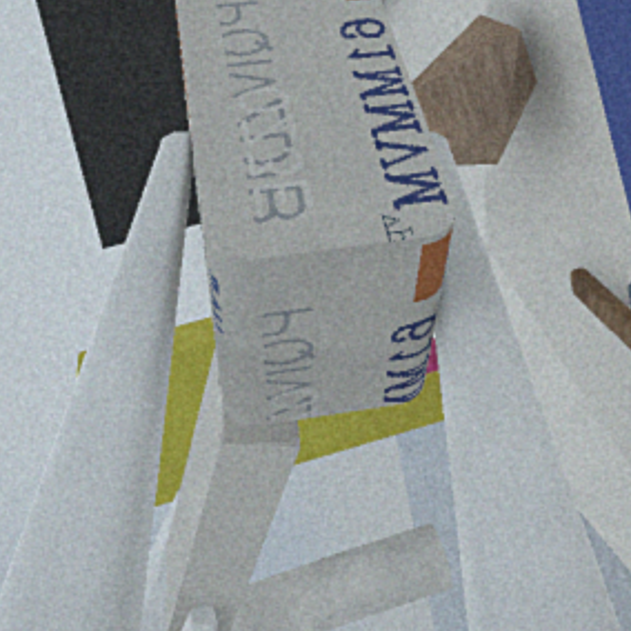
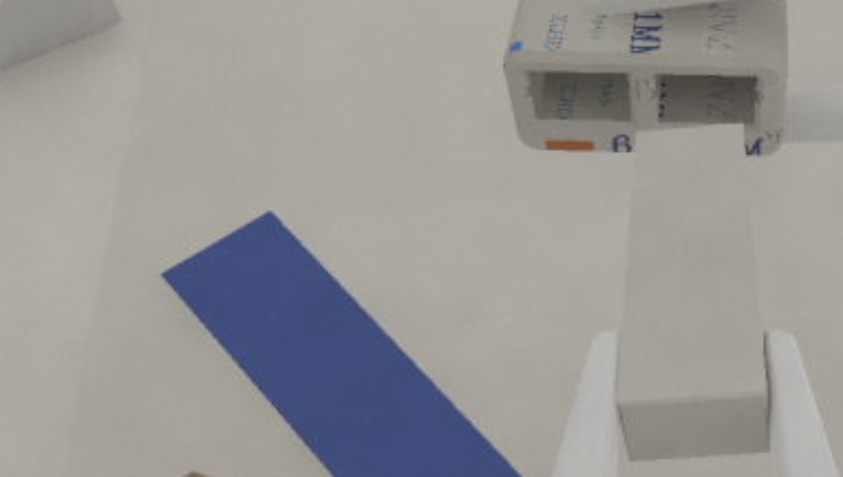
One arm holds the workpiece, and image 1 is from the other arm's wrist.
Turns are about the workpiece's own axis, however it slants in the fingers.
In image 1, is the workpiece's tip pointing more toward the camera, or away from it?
Toward
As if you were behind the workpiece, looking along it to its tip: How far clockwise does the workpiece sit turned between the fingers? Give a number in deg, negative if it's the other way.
-5
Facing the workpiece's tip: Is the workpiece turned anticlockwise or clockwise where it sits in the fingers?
Clockwise
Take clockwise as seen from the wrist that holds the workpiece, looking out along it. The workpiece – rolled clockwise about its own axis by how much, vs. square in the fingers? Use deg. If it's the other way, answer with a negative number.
-5
